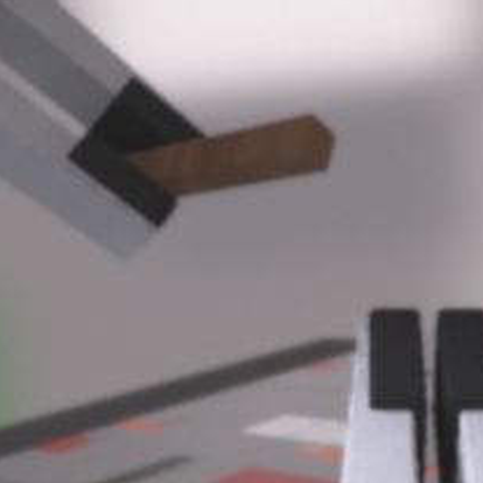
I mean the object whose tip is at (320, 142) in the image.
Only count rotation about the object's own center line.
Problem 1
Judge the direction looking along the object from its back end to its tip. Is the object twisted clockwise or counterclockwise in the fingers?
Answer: clockwise
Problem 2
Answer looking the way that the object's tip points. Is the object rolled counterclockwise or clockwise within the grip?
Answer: clockwise
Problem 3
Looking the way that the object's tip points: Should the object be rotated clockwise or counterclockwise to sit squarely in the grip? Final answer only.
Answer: counterclockwise
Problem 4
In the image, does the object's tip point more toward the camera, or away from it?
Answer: toward
